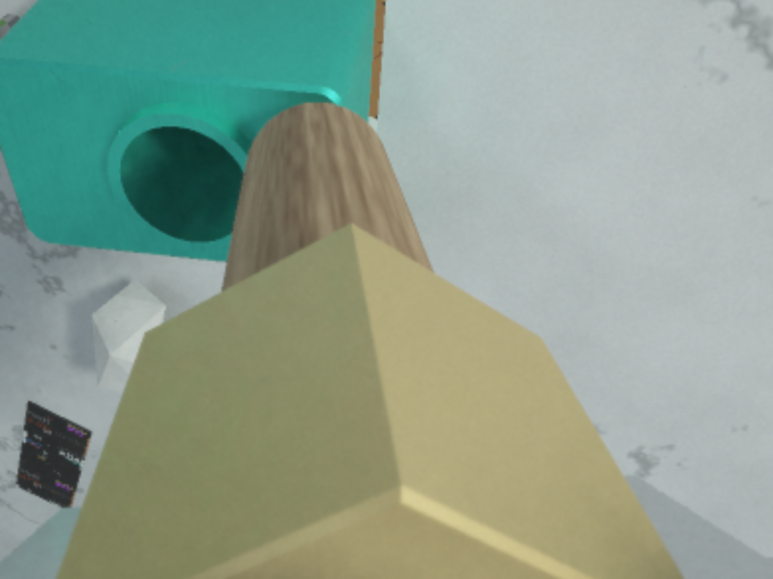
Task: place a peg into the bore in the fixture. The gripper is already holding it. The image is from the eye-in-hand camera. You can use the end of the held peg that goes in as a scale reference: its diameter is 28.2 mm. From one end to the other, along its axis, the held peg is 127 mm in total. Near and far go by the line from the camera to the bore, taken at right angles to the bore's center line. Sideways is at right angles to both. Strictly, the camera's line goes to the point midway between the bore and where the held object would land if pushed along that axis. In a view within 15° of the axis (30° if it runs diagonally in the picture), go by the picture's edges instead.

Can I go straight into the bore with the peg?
No. Swing the peg's back end 3 deg left and 20 deg away from the camera, pivoting on its leading end. Move the peg 24.2 mm left and 21.0 mm away from the camera. Then push it straight in.
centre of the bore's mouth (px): [185, 188]
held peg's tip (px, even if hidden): [317, 176]
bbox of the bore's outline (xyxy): [120, 126, 249, 242]
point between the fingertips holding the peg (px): [351, 543]
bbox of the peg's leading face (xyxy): [256, 111, 378, 234]
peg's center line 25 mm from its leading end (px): [321, 216]
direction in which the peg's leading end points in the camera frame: [-0.04, -0.54, 0.84]
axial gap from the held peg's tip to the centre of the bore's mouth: 7.3 mm
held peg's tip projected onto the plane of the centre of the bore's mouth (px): [322, 156]
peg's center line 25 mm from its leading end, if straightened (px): [295, 254]
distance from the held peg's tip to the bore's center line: 32.0 mm
